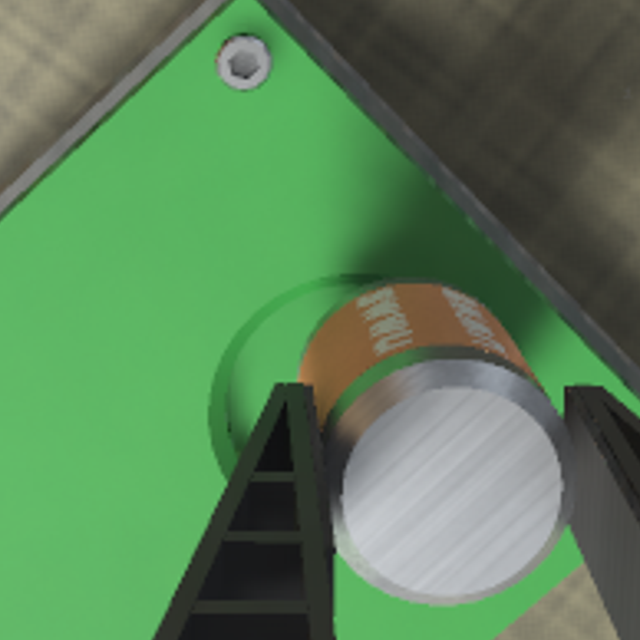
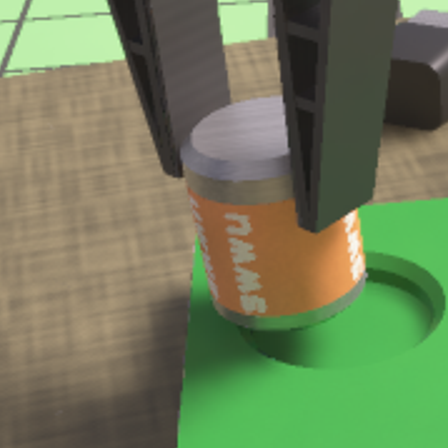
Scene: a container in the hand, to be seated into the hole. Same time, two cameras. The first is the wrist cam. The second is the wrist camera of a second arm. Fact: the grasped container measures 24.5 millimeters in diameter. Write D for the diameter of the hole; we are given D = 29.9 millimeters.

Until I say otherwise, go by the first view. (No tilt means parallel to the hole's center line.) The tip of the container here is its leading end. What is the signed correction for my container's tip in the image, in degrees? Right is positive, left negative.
3°
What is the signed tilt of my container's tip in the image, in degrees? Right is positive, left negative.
-3°
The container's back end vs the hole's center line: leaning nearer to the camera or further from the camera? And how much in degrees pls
nearer, 1 degree
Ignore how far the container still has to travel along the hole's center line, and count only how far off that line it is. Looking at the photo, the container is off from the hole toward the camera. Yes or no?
Yes
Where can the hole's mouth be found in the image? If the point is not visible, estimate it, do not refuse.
(356, 414)
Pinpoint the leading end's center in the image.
(403, 377)
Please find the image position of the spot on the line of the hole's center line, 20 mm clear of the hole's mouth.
(372, 496)
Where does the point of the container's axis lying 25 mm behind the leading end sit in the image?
(443, 471)
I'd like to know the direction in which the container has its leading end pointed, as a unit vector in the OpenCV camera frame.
[-0.05, -0.16, 0.98]
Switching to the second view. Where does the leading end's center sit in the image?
(291, 295)
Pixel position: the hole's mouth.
(340, 306)
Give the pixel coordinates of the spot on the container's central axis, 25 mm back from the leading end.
(265, 155)
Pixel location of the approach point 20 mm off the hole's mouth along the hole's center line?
(330, 198)
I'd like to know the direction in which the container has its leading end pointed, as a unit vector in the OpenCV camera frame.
[0.10, 0.82, 0.56]
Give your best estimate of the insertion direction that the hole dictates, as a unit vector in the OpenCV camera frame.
[0.05, 0.83, 0.56]
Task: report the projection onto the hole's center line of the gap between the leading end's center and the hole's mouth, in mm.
4 mm
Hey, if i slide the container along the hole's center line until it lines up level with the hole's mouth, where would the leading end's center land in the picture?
(293, 313)
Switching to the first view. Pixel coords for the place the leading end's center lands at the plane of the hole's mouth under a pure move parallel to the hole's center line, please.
(400, 364)
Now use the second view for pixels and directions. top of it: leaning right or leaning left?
left
